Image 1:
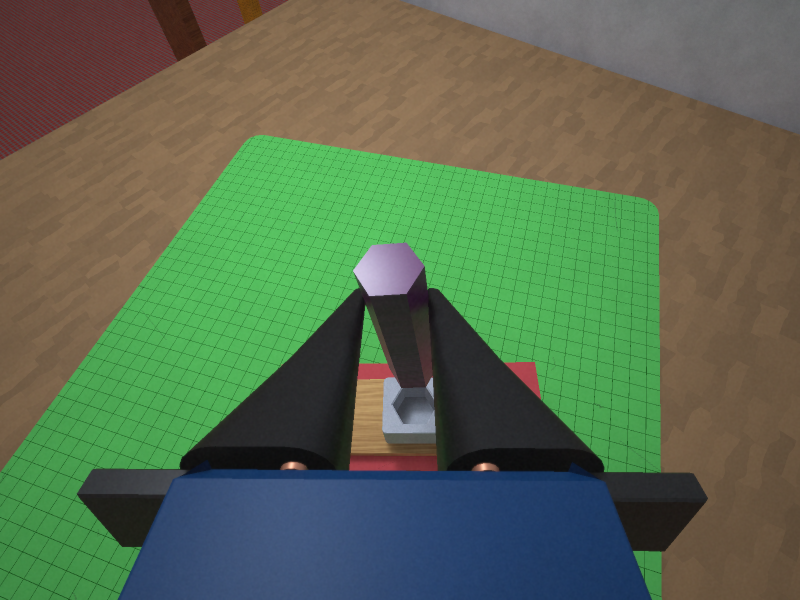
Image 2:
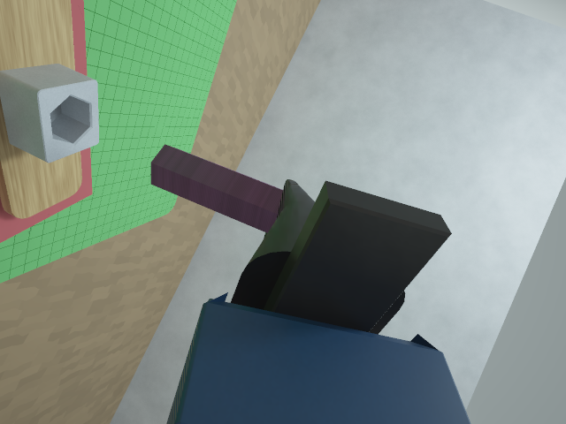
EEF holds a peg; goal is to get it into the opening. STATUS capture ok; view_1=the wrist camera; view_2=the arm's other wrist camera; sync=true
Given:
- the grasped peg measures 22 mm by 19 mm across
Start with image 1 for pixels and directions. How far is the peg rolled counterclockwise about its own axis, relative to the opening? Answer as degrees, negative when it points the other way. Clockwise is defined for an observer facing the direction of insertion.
0

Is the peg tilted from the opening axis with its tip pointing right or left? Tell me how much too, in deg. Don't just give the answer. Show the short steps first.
Tip at (413,367)
50 mm back along its center line: (399,313)
If it were straight, that would be at (410,312)
The difference has a component of 10.4 px left
At about 2.79 px/mm, that's 10.4 / 2.79 = 3.7 mm
Its tail end leans asin(3.7 / 50) = 4° that way, so its tip points right
Final answer: Right, 4°

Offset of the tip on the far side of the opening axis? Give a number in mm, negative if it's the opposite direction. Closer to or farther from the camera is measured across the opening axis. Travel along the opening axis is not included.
-0.1

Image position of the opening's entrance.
(414,404)

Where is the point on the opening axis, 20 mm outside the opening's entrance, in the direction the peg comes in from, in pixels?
(413,391)

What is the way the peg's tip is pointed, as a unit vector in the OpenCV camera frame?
[0.12, 0.52, 0.85]

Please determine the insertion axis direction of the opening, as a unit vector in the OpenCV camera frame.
[0.05, 0.53, 0.85]

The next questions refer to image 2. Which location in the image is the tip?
(164,165)

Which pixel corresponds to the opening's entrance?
(72,121)

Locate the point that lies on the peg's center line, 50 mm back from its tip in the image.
(261,205)

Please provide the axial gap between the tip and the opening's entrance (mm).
52.2 mm

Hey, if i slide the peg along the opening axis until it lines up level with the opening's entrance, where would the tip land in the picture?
(72,122)

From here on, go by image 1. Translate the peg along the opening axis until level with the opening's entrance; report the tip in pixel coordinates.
(415,404)

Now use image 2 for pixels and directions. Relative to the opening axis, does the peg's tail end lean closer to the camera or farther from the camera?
Closer

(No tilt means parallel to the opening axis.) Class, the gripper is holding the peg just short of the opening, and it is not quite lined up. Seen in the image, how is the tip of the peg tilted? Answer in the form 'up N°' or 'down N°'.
down 3°

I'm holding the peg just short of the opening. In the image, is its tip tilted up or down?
Down
